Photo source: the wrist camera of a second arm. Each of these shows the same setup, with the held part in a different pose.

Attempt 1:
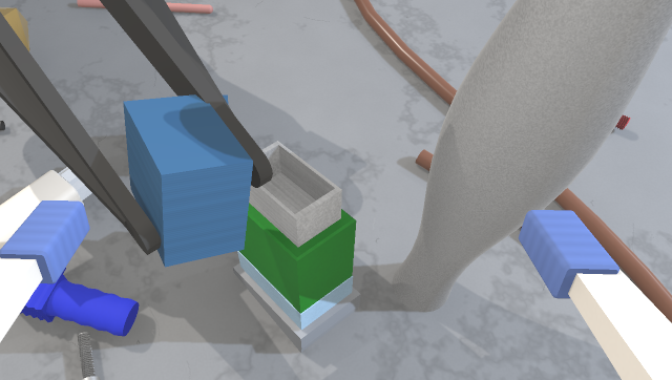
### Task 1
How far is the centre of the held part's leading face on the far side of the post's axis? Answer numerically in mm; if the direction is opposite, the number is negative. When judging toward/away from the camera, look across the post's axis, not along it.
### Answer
-13.0

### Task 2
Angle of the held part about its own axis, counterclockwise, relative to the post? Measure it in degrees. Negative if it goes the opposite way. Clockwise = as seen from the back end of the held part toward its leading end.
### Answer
-13

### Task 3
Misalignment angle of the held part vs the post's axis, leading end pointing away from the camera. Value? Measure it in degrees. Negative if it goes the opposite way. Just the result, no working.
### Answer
-8
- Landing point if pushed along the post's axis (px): (188,232)

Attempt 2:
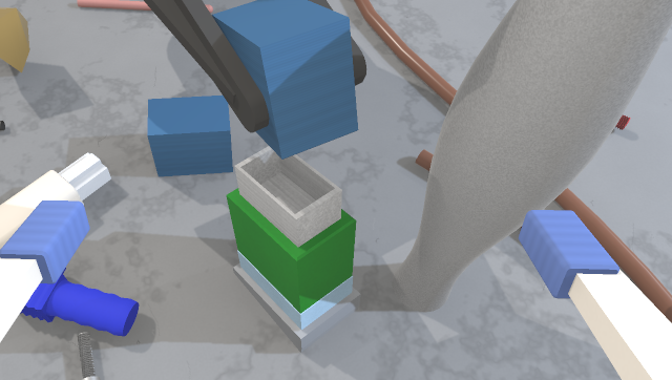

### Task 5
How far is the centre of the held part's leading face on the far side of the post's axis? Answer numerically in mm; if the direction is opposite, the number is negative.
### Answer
-0.4

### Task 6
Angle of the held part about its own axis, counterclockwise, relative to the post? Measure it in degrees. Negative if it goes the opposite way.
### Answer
-14

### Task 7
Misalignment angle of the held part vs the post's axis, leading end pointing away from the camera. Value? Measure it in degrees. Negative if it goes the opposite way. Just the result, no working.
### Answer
-11
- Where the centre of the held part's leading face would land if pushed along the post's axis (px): (295,177)

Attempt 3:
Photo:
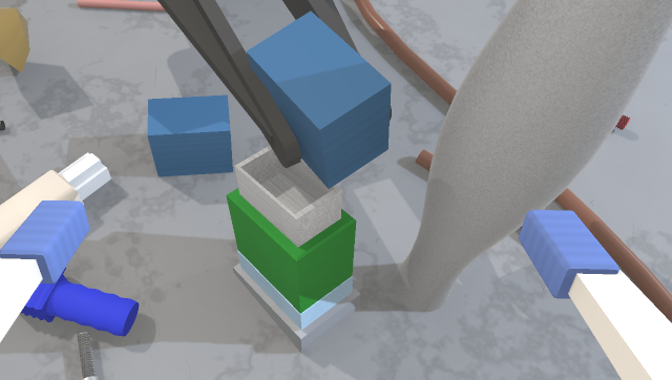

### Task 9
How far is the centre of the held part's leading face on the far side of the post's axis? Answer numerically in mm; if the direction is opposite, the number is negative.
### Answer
+8.7

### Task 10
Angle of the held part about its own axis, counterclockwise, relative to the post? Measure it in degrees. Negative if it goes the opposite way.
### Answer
-7

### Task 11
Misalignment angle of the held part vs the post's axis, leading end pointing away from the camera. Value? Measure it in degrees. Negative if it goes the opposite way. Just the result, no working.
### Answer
+13
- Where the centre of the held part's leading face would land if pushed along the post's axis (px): (324,153)

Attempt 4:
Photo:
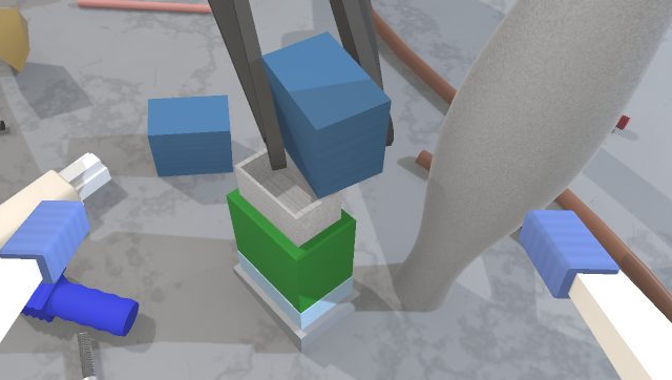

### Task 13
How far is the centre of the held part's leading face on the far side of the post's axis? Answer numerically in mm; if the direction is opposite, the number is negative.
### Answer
+8.4

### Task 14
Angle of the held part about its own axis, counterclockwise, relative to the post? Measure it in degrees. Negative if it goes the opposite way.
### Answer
-14

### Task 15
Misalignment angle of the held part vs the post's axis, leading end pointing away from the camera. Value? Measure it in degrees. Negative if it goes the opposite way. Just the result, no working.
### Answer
+5
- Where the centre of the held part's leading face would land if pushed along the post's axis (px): (323,154)

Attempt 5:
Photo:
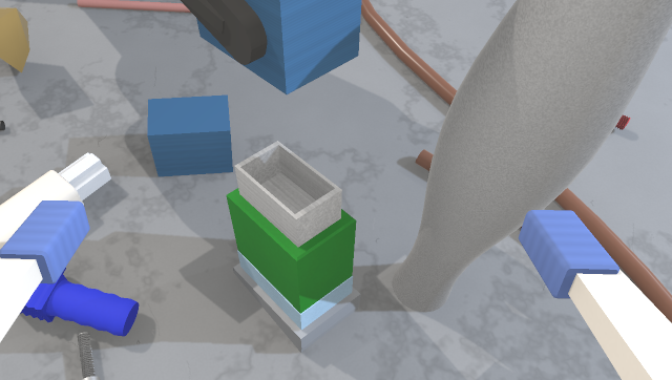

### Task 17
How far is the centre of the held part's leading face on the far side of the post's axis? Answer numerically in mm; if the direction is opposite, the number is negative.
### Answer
0.0

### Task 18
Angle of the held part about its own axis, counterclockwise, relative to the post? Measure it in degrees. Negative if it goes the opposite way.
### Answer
0

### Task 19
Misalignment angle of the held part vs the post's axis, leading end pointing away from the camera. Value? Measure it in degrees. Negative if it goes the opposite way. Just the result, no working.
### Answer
0
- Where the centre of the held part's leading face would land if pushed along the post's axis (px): (286,177)

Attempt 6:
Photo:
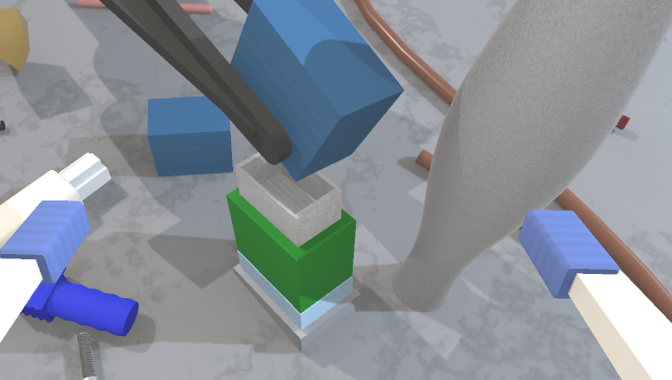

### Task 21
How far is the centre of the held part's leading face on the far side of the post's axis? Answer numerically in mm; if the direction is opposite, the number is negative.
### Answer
+1.3

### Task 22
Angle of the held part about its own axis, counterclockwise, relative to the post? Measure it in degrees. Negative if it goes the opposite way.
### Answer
0

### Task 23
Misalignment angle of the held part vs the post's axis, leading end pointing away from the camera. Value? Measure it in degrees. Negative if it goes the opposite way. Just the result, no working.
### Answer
+15
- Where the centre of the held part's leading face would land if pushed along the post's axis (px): (291,173)

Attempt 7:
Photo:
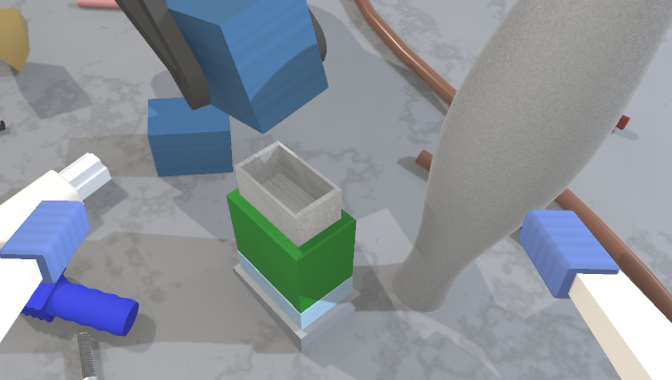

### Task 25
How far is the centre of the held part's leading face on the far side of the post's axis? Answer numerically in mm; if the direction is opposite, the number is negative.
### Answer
+3.1

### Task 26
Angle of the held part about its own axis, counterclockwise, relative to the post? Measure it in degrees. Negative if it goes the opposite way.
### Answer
-1

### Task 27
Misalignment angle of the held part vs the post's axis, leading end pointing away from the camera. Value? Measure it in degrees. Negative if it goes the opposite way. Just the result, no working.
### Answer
-5
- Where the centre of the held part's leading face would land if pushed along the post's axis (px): (267,171)

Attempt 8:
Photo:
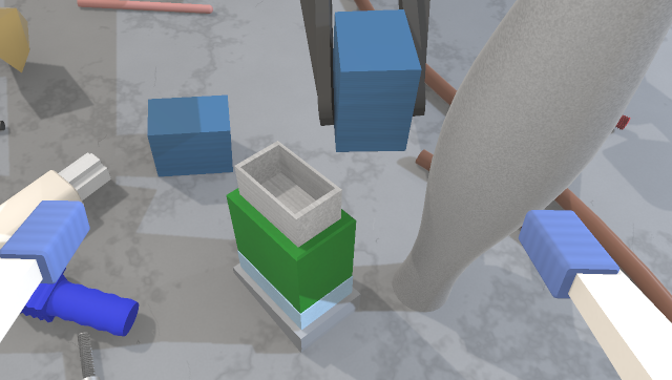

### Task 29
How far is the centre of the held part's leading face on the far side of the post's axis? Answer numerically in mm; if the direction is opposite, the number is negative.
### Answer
+22.3

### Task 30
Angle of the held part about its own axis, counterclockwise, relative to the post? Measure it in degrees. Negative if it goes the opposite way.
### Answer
-40

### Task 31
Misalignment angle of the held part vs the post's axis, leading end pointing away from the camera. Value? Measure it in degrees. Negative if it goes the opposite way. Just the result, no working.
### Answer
-2
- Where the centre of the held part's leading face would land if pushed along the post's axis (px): (365,123)
